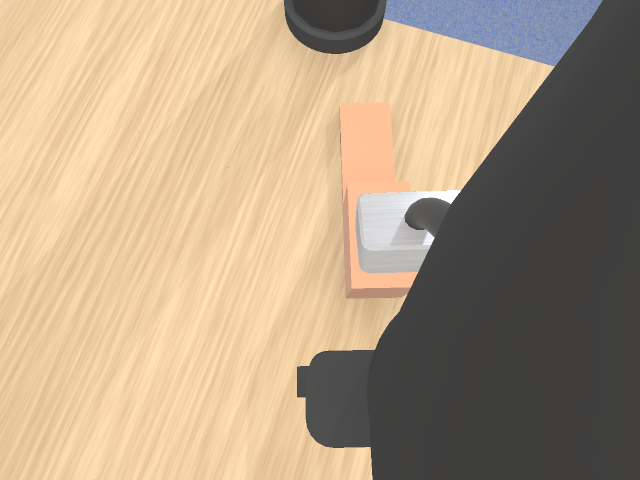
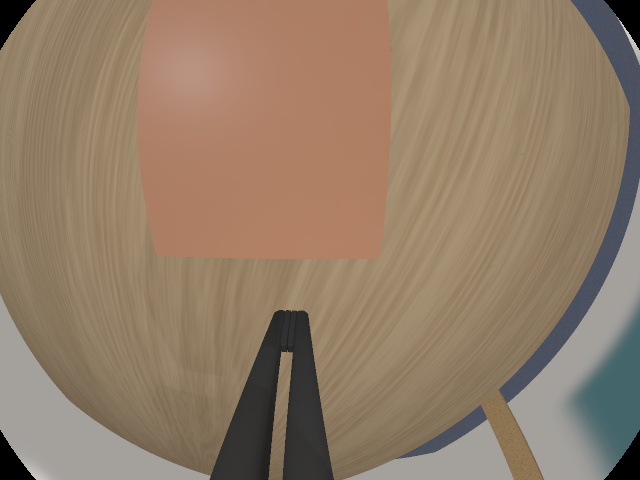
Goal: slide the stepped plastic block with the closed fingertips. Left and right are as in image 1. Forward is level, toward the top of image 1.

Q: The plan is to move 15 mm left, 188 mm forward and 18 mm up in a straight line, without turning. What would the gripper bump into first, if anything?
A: The stepped plastic block
